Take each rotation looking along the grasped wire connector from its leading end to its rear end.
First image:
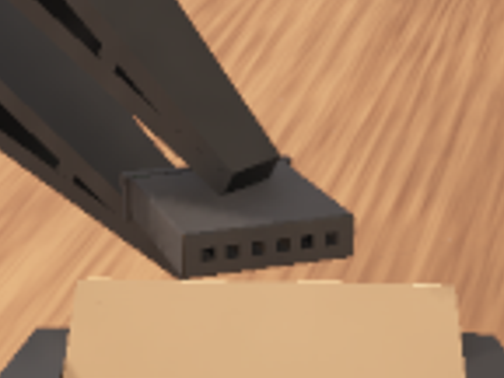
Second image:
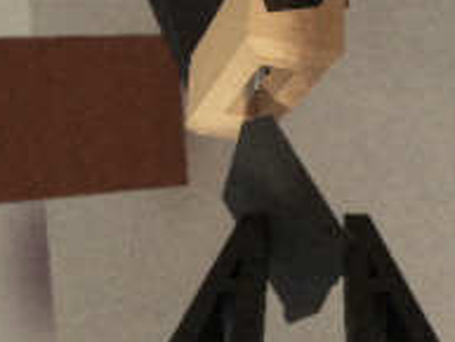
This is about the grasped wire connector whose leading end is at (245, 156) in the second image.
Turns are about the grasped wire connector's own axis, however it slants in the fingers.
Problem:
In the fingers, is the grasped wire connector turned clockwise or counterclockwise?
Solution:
Counterclockwise
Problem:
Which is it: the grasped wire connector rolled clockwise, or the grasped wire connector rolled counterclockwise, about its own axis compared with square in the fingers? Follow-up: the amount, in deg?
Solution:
Counterclockwise, 14.4°
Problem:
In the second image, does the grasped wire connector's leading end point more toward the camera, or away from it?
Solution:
Away
